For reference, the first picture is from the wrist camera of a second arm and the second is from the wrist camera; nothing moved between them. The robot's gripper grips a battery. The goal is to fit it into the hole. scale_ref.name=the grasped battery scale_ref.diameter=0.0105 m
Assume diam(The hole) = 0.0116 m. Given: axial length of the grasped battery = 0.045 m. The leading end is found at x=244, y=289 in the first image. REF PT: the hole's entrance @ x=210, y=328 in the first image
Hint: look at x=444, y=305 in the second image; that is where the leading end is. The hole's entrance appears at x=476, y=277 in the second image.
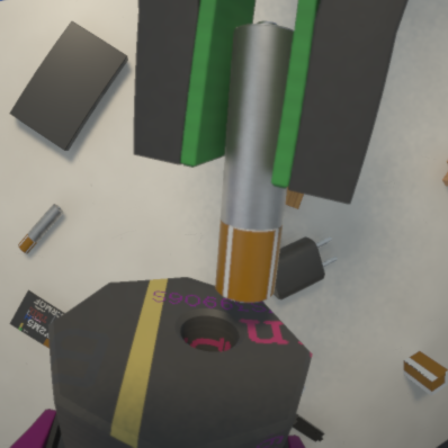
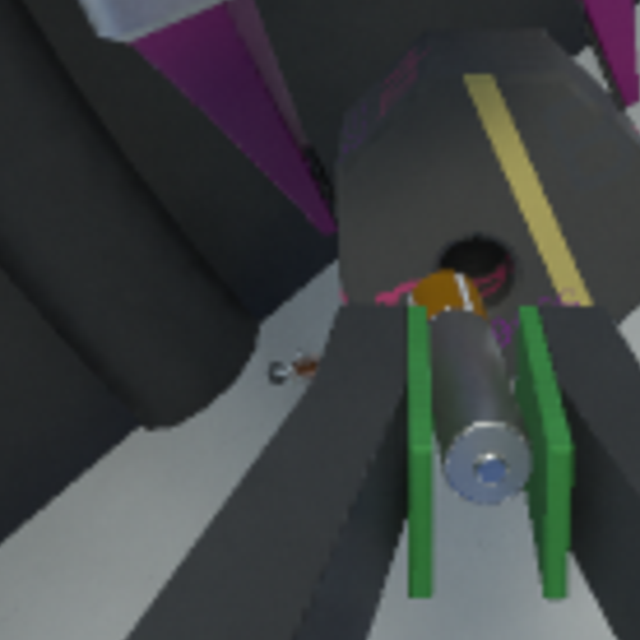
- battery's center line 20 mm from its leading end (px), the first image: x=255, y=178
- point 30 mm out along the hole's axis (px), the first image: x=232, y=180
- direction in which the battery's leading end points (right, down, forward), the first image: [-0.07, 0.98, 0.19]
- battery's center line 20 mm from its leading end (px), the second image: x=462, y=369
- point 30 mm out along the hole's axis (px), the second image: x=489, y=357
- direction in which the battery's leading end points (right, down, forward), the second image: [-0.08, -0.31, 0.95]
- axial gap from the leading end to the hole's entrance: 11 mm
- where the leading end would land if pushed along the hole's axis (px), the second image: x=442, y=278
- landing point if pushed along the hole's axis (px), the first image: x=235, y=336

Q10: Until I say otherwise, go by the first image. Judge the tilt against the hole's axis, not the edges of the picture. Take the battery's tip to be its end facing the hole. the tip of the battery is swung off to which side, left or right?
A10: right

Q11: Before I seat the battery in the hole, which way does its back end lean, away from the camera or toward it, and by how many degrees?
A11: Away from the camera, by 4 degrees.

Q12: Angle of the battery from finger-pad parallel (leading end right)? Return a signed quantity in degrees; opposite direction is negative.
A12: 5

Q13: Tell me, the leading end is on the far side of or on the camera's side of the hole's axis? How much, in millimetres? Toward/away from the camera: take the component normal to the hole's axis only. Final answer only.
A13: 1 mm to the camera's side
